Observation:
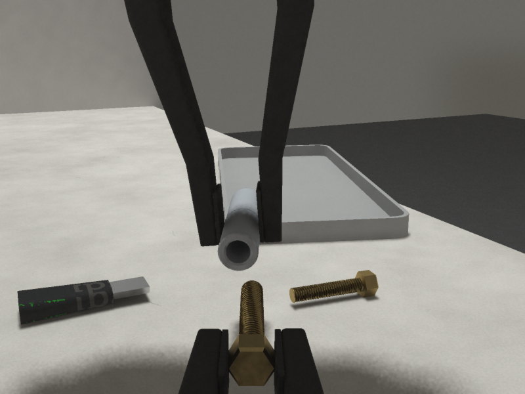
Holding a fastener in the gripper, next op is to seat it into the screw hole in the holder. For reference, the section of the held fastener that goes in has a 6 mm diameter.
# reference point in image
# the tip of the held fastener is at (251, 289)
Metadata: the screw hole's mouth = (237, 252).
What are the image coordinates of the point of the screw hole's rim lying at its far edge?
(236, 263)
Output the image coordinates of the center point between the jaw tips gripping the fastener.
(251, 355)
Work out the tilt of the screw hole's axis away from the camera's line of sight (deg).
23.5°
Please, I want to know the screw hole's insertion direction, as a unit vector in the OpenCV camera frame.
[0.03, -0.30, 0.95]
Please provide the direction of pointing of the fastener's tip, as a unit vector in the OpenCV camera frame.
[-0.01, -0.30, 0.95]
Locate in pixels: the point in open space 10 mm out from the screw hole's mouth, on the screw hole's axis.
(235, 267)
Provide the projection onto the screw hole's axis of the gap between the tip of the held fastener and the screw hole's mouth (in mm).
15 mm
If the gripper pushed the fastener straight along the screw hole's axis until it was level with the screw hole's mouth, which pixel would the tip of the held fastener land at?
(254, 266)
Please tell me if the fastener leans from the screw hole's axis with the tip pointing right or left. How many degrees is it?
Left, 2.6°
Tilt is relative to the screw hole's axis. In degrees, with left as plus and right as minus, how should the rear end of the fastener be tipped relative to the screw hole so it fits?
+2.6°
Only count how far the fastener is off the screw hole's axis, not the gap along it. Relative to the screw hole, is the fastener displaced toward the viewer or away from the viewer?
Away from the viewer
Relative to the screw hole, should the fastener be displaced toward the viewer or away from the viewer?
Toward the viewer
